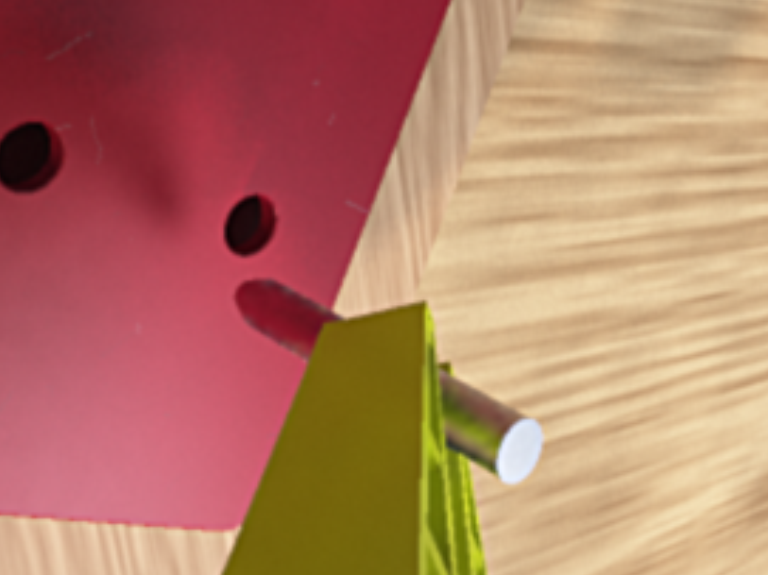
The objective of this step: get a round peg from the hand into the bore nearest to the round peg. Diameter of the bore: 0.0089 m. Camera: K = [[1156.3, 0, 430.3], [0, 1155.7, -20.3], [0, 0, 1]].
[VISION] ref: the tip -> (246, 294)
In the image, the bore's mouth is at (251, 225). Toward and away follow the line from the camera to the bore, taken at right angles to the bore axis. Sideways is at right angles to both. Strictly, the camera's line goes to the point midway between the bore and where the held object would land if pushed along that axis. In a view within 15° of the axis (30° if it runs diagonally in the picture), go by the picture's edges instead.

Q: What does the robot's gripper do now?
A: Shift the round peg 8.4 mm toward the top of the picture and 4.2 mm away from the viewer. Then guide it straight in.
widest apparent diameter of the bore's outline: 63 px
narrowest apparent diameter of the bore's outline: 48 px
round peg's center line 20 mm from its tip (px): (339, 347)
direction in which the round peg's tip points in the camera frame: [-0.67, -0.12, 0.73]
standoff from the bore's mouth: 11.7 mm
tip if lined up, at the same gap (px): (298, 249)
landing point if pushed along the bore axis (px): (200, 266)
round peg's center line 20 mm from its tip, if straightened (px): (337, 348)
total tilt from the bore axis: 1°
